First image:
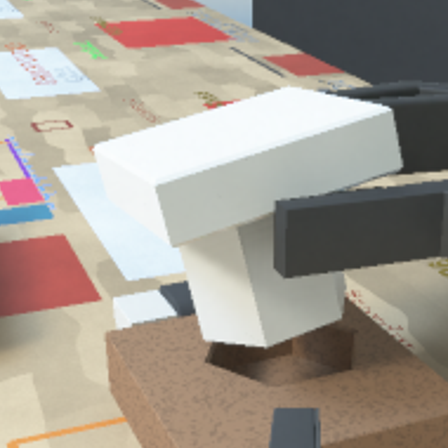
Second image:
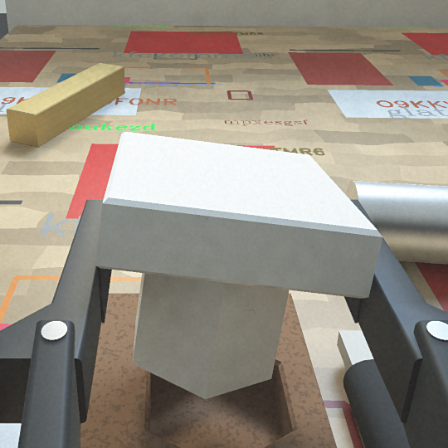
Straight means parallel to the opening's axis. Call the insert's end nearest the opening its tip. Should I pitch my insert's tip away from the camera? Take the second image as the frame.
Yes.

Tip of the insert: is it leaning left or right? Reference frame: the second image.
Left.

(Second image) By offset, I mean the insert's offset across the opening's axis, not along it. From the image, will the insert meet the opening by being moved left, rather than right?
No

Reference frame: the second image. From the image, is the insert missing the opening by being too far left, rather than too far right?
Yes

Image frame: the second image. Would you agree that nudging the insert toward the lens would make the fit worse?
No
